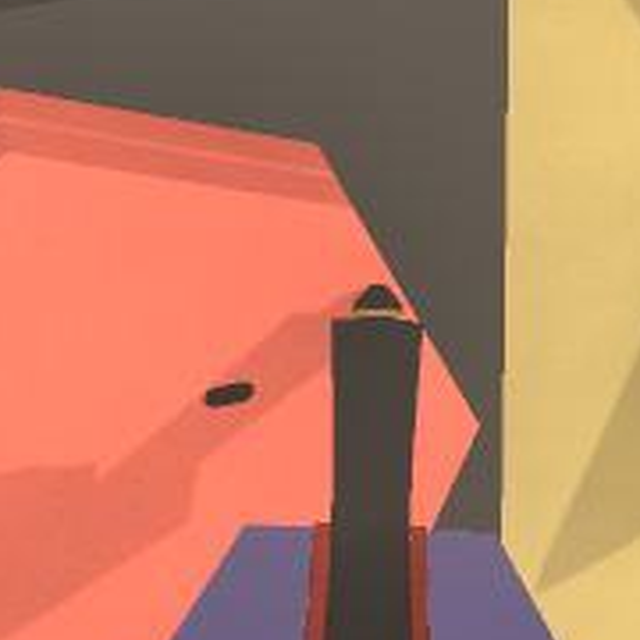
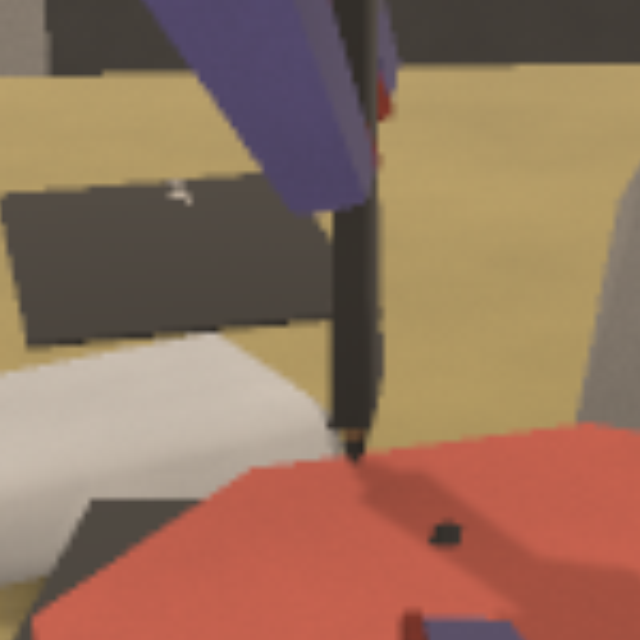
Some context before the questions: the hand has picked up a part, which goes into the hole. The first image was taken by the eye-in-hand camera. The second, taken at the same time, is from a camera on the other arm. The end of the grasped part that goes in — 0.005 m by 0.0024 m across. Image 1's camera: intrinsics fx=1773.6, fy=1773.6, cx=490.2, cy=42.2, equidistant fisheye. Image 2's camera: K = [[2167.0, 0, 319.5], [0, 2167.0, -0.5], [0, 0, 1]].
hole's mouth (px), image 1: [229, 394]
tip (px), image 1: [378, 289]
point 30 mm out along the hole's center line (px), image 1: [315, 602]
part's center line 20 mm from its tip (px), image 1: [373, 433]
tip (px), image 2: [356, 456]
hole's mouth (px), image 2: [446, 535]
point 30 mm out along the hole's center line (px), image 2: [438, 199]
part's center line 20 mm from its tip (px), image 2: [356, 287]
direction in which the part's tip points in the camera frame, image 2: [0.01, 0.86, 0.50]
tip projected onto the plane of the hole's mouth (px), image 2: [356, 461]
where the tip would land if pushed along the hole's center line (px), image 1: [377, 286]
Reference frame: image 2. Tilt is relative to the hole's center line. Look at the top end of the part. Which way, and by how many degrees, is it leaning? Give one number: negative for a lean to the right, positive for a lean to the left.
-2°
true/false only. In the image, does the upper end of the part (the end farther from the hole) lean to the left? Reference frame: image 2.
false
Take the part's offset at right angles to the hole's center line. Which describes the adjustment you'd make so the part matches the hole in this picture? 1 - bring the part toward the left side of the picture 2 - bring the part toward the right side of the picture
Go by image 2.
2
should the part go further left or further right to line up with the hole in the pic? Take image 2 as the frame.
further right
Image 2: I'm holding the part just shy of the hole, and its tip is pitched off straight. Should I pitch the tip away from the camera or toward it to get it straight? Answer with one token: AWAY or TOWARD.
TOWARD
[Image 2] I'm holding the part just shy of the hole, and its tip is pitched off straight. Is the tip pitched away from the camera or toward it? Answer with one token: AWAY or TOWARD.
AWAY
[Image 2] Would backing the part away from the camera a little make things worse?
Yes
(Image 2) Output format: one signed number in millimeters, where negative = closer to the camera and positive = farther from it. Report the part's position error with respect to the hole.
16.7
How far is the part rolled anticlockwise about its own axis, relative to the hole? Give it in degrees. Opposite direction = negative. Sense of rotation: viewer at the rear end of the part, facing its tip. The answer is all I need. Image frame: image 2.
-3
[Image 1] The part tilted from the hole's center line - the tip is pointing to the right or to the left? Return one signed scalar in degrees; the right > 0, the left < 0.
20
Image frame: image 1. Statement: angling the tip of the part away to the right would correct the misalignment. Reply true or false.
false
